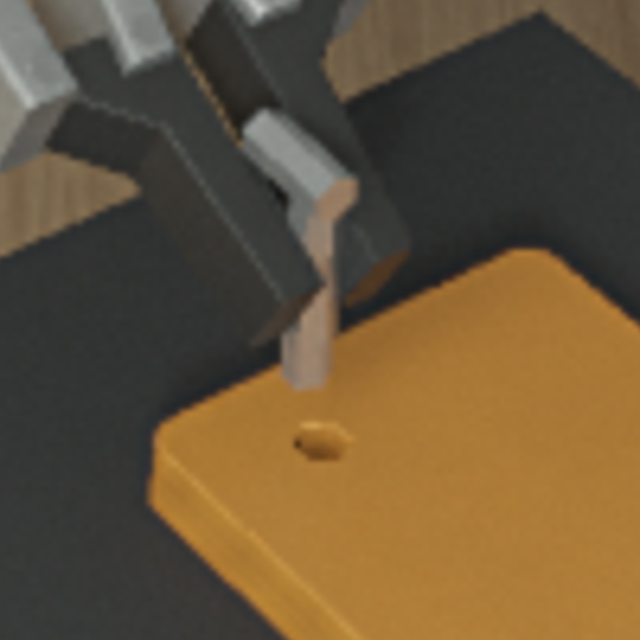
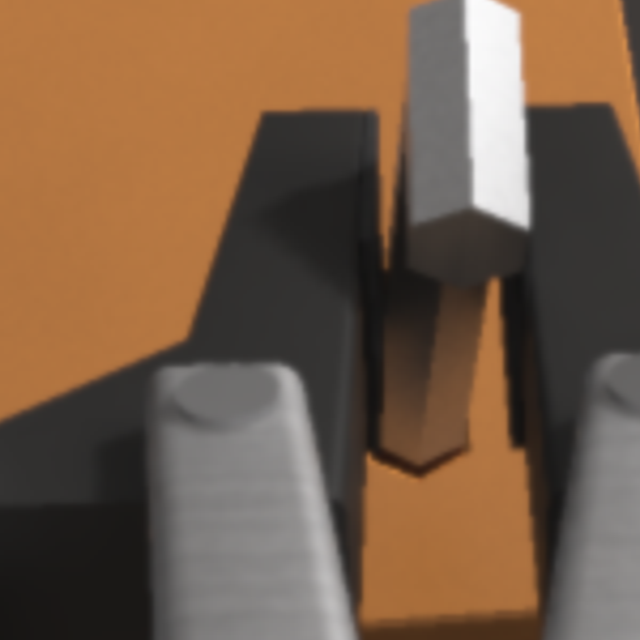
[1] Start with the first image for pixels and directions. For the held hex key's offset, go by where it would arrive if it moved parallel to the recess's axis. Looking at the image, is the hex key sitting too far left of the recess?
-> Yes

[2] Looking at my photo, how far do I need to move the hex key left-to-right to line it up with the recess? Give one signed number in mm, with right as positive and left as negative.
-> +3.6 mm

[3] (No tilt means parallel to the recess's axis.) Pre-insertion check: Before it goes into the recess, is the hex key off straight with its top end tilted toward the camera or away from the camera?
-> Its top end is tilted 4° toward the camera.

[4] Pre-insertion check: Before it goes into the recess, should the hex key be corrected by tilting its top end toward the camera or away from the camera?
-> Its top end should be tilted 4° away from the camera.

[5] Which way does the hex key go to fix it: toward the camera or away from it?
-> Toward the camera, 3.4 mm.

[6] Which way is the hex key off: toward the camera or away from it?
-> Away from the camera, 3.4 mm.

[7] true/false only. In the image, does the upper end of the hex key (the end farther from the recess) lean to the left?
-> true

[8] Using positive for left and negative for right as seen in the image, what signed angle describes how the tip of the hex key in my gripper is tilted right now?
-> -4°
